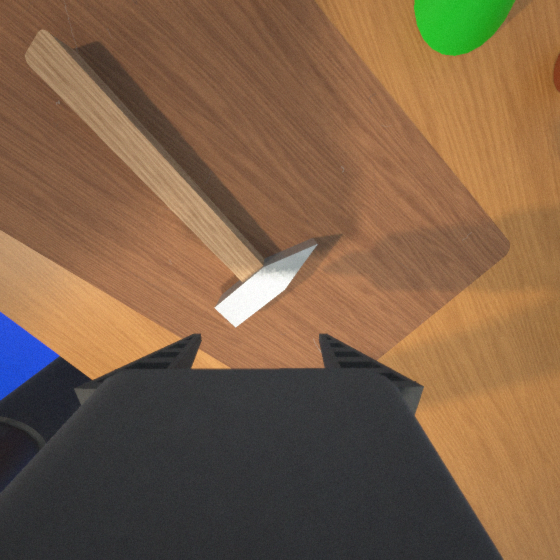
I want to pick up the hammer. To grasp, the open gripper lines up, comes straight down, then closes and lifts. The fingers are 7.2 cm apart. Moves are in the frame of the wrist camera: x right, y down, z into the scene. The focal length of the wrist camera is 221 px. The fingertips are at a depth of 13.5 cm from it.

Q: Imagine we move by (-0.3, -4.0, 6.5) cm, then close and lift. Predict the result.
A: It slips out of the fingers as they lift.

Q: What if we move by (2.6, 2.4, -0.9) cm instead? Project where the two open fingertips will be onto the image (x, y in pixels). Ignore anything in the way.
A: (241, 383) and (367, 382)

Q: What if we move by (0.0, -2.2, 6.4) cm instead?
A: (226, 293) and (306, 293)

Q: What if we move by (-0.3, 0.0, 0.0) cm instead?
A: (195, 337) and (313, 336)

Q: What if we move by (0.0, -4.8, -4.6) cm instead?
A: (161, 246) and (338, 247)
